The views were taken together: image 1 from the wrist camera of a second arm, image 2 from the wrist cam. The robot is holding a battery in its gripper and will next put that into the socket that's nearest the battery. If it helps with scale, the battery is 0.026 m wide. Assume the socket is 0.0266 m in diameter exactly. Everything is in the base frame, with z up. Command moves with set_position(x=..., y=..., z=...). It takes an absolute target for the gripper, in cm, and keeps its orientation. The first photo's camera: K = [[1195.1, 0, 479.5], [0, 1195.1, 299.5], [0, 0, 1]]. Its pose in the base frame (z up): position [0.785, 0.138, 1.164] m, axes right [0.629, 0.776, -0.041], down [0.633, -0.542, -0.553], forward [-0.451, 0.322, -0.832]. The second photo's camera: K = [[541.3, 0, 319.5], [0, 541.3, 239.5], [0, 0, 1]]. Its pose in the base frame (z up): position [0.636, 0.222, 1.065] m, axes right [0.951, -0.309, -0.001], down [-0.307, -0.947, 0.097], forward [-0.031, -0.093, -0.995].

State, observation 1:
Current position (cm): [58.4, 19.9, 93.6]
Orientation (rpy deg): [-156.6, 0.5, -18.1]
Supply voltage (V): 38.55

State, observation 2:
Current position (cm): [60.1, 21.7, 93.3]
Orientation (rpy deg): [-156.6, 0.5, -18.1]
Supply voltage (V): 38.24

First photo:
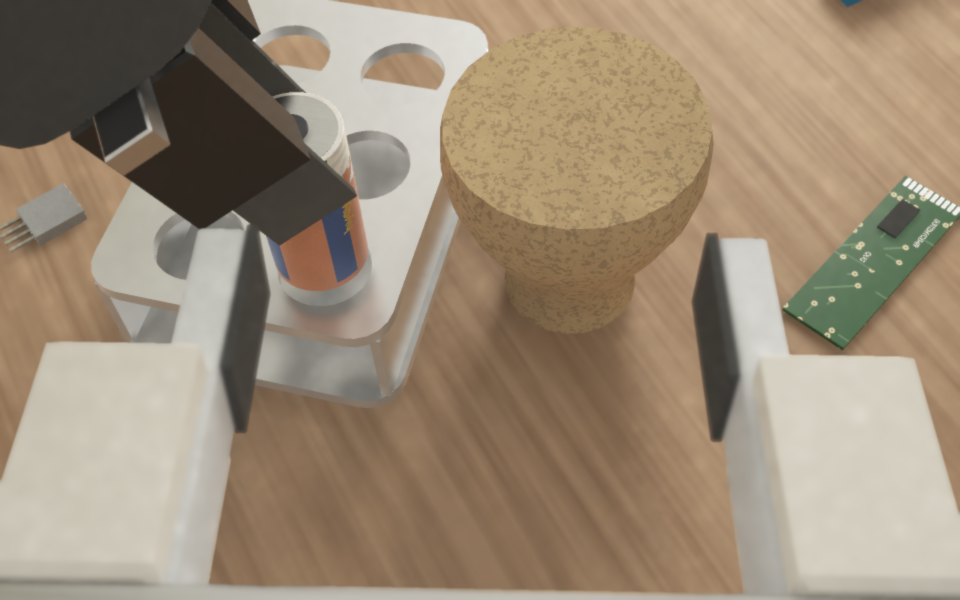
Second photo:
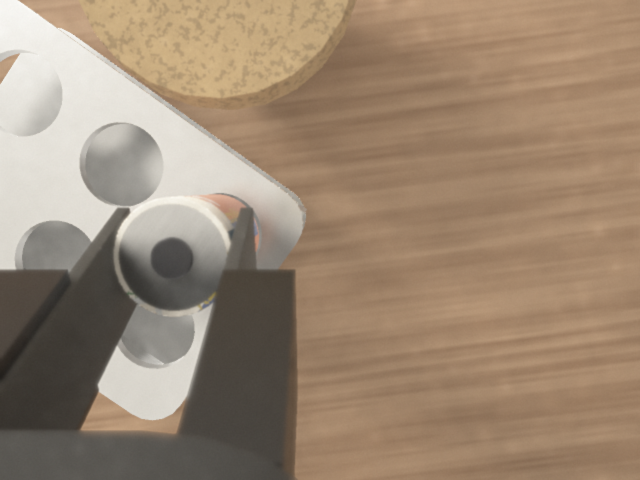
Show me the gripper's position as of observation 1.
[58.4, 19.9, 93.6]
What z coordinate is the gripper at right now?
93.3 cm
